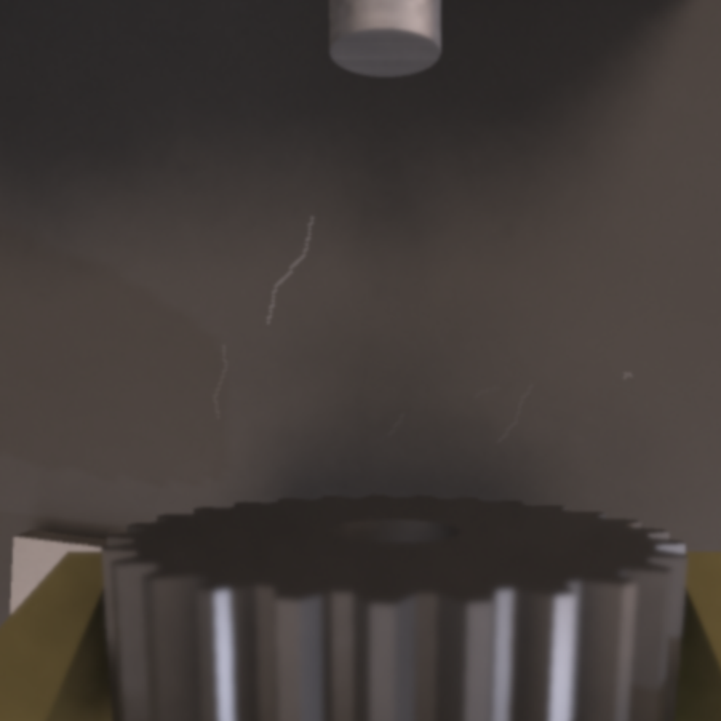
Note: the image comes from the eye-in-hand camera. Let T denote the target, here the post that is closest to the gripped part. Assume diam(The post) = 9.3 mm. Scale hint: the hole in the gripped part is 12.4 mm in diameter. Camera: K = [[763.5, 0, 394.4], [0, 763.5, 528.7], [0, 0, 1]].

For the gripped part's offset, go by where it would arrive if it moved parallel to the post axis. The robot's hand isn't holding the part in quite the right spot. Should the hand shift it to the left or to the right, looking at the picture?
It should shift it to the left.
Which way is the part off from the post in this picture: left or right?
right
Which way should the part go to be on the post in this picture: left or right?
left
